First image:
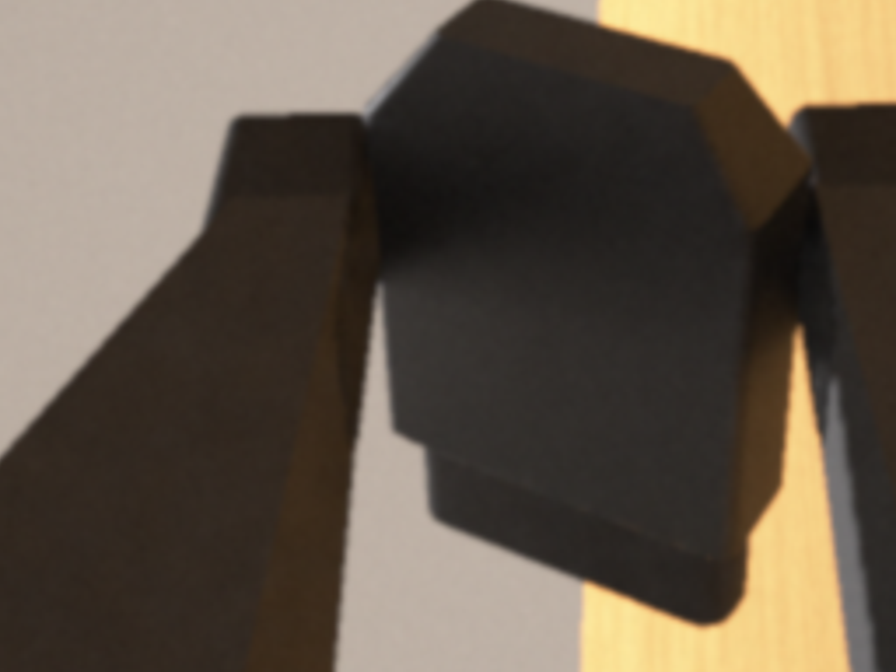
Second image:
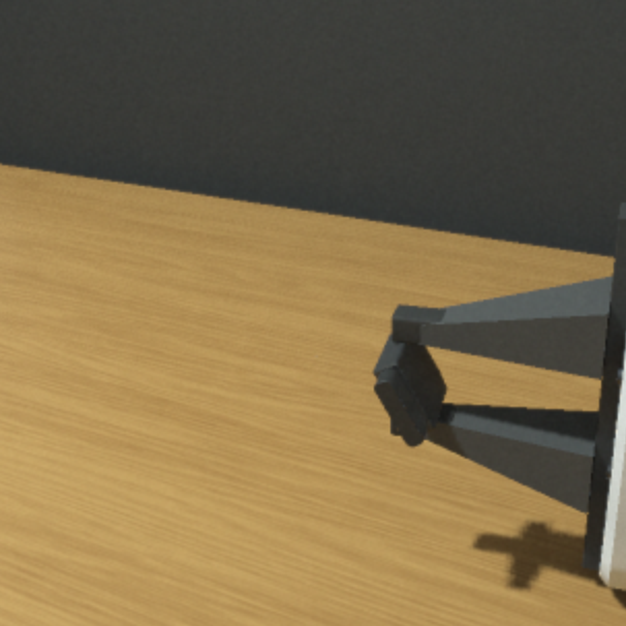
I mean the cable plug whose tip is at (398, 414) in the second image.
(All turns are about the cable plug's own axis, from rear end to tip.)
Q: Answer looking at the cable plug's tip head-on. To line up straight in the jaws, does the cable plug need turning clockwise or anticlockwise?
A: clockwise
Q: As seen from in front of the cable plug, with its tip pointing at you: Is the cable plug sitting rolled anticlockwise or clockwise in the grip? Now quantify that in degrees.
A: 29.6° anticlockwise
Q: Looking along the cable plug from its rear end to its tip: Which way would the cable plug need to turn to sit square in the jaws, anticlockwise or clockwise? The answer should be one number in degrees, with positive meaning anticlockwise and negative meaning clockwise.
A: 29.6
